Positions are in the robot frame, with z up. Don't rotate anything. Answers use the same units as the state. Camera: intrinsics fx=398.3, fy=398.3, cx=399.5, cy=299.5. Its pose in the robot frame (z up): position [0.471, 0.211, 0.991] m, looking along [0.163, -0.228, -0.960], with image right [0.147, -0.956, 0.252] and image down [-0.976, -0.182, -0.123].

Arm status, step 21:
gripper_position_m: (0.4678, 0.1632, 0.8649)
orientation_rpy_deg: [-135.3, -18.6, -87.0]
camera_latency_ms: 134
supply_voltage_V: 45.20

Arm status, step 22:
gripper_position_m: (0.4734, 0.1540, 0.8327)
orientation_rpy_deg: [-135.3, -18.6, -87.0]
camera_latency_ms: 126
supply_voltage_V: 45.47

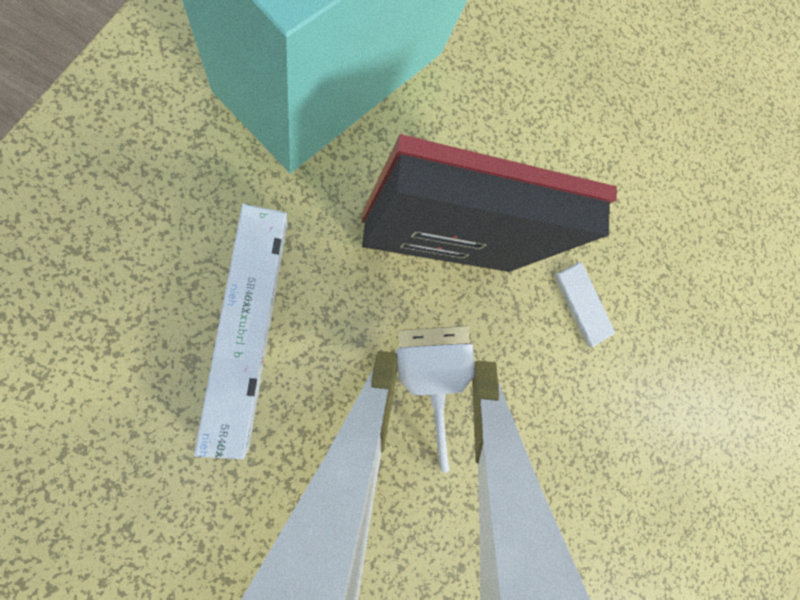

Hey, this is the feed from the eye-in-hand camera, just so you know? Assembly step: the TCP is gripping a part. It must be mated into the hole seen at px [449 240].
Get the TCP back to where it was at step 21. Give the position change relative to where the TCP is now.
(-0.0056, 0.0092, 0.0322)
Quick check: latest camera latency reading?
126 ms
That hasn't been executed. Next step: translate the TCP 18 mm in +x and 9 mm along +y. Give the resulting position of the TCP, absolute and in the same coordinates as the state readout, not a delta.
(0.4914, 0.1630, 0.8327)
